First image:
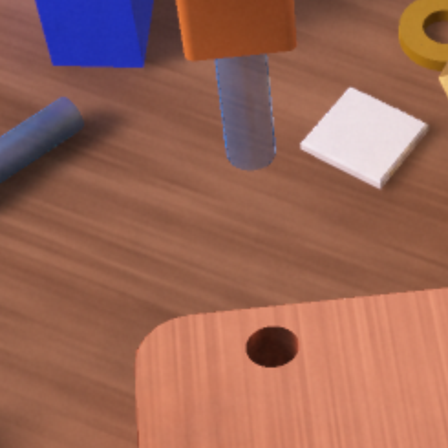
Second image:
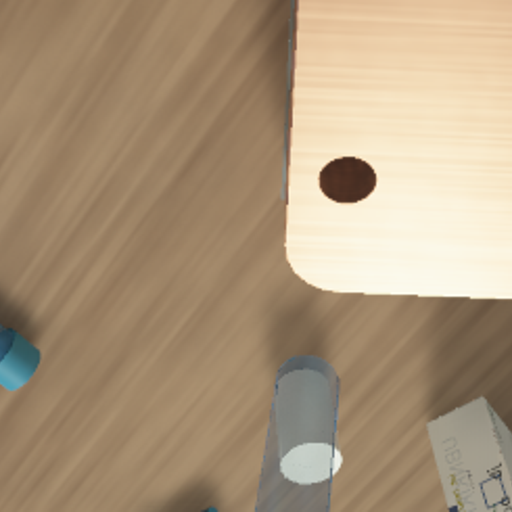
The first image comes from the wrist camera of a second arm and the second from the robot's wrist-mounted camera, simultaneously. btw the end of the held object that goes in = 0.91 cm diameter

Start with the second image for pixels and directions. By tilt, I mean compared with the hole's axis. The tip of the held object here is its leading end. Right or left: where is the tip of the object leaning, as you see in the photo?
right
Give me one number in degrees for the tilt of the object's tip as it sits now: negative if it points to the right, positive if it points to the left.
-5.8°
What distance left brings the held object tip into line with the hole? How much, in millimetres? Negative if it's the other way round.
-7.5
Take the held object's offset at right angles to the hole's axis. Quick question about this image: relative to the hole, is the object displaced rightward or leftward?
It's displaced leftward.
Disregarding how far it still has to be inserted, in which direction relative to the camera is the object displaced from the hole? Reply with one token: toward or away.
toward
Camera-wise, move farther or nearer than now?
Farther
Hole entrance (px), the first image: (272, 346)
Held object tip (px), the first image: (251, 156)
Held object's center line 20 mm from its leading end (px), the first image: (241, 64)
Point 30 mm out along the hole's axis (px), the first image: (260, 246)
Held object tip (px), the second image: (308, 375)
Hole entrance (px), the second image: (347, 180)
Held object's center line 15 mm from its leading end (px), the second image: (297, 468)
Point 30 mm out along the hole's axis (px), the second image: (355, 296)
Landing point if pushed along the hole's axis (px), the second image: (307, 178)
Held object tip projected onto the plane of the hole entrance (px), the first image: (270, 319)
